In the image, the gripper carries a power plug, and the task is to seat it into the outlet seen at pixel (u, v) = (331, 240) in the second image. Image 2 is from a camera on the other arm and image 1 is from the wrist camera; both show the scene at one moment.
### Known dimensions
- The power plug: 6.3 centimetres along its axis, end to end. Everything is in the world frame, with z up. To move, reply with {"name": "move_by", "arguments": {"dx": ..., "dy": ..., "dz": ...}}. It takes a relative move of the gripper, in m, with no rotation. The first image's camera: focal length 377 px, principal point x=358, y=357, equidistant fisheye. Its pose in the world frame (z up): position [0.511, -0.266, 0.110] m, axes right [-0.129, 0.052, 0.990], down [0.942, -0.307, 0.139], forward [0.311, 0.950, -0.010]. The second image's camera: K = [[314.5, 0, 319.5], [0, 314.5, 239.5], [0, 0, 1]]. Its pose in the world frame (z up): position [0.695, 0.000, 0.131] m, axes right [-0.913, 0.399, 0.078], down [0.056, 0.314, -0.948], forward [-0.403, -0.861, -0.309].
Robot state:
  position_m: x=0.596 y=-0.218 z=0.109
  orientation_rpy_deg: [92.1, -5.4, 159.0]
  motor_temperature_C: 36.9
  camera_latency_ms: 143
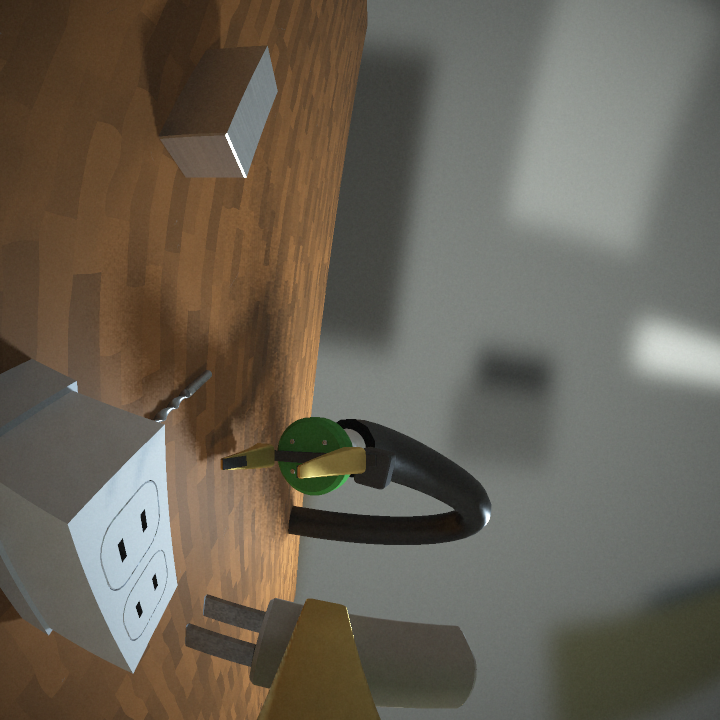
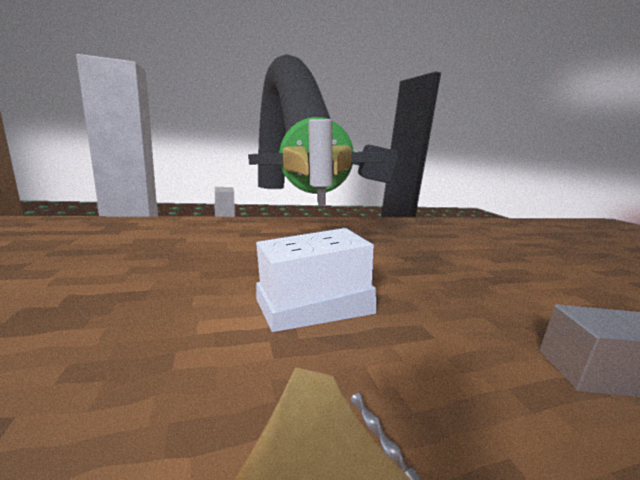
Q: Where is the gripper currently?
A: x=0.596 y=-0.218 z=0.109
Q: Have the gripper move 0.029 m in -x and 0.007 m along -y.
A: {"name": "move_by", "arguments": {"dx": -0.029, "dy": -0.007, "dz": 0.000}}
